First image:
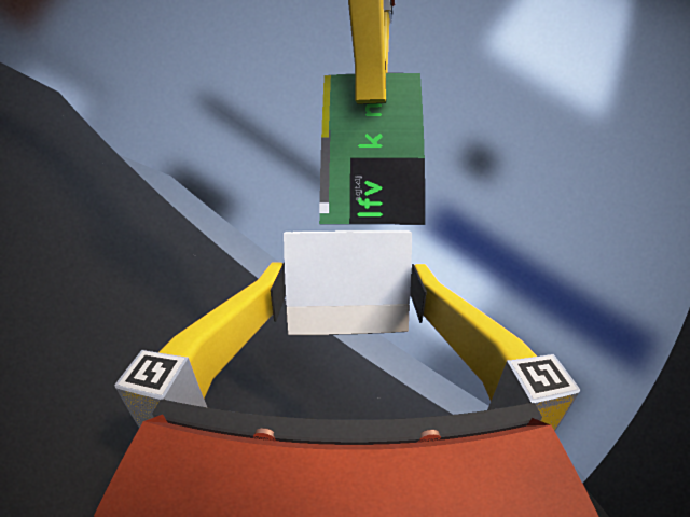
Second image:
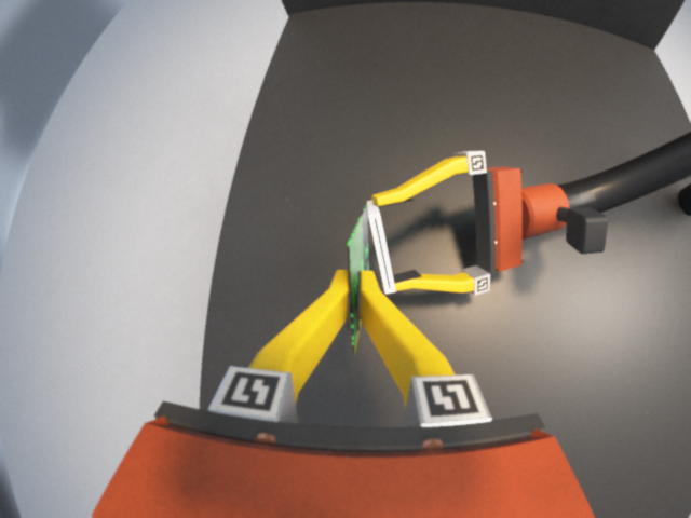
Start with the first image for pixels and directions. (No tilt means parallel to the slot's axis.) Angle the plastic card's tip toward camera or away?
away
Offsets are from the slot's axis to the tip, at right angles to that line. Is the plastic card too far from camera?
Yes
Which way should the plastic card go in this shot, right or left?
It should go left.
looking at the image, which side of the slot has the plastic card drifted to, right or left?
right
